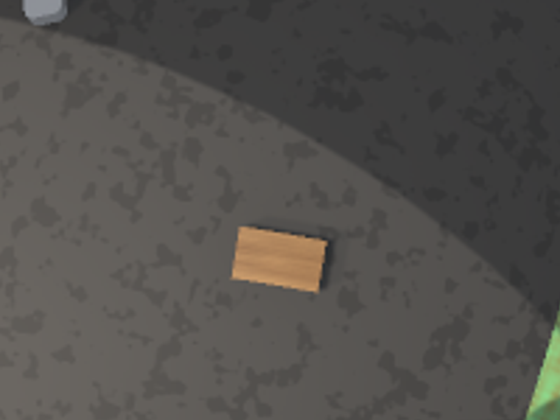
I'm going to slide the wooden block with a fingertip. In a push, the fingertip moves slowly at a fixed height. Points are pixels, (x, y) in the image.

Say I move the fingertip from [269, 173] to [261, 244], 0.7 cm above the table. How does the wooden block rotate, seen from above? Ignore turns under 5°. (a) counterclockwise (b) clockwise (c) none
a
